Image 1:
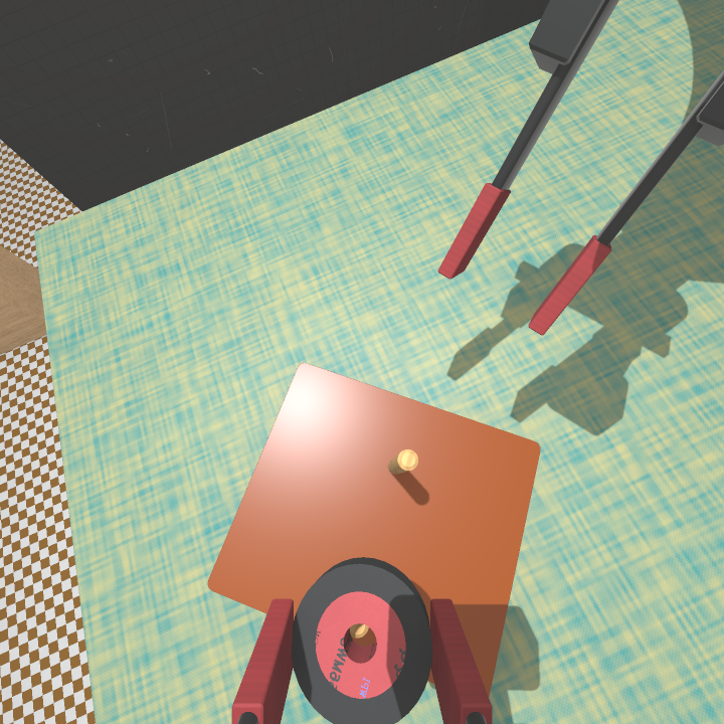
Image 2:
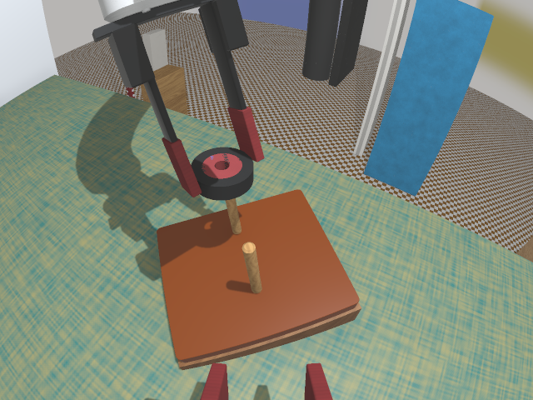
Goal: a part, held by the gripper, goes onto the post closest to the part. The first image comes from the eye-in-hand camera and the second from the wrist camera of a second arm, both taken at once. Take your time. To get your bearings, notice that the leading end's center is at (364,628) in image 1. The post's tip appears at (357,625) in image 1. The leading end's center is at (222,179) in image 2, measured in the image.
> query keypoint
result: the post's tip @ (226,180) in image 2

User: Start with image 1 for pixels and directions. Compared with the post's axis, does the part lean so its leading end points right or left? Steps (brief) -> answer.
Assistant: Leading end at (364,628)
10 mm back along its center line: (361,639)
If it were straight, that would be at (364,639)
The difference has a component of 3.6 px left
At about 3.04 px/mm, that's 3.6 / 3.04 = 1.2 mm
Its rear end leans asin(1.2 / 10) = 7° that way, so its leading end points right
Answer: right
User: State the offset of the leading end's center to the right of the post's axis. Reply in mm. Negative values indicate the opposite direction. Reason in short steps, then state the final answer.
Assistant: Leading end at (364,628), post at (357,625)
Gap along the axis ≈ 3.1 mm
Pushed straight on, it lands at (364,625)
Its miss has a component of 7.3 px right
Scale that way ≈ 2.77 px/mm
Offset = 7.3 / 2.77 = 2.6 mm
Answer: +2.6
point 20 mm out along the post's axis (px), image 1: (356,648)
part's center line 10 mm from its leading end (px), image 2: (222,169)
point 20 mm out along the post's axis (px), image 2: (222,161)
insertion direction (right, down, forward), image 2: [0.05, 0.66, 0.75]
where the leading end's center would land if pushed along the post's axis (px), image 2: (223,182)
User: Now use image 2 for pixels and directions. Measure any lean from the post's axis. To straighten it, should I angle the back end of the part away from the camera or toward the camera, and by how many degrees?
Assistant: Toward the camera, 2 degrees
